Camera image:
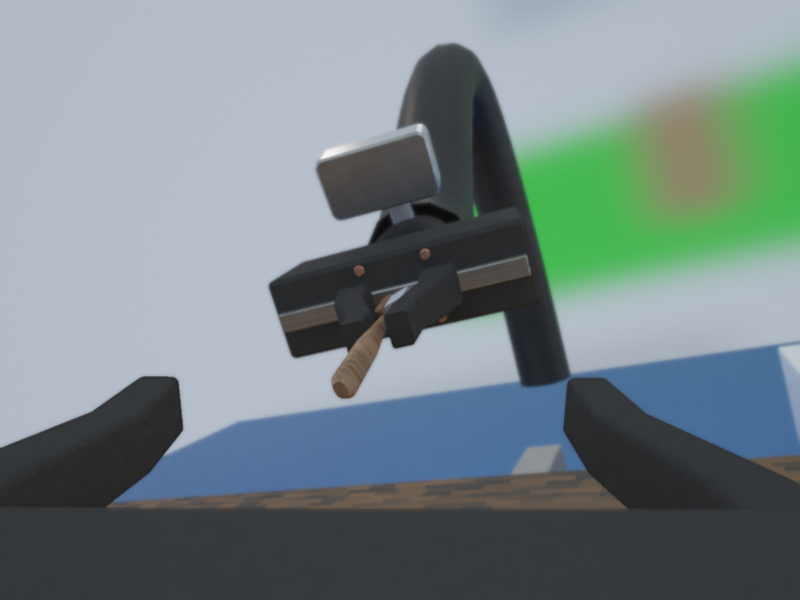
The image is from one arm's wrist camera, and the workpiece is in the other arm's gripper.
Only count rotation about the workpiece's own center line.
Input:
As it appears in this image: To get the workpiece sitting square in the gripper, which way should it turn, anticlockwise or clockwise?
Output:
Clockwise
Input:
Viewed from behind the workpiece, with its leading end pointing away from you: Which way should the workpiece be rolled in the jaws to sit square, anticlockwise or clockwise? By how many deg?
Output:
18° anticlockwise
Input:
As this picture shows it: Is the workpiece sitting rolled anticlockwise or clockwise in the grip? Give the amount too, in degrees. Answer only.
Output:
18° anticlockwise
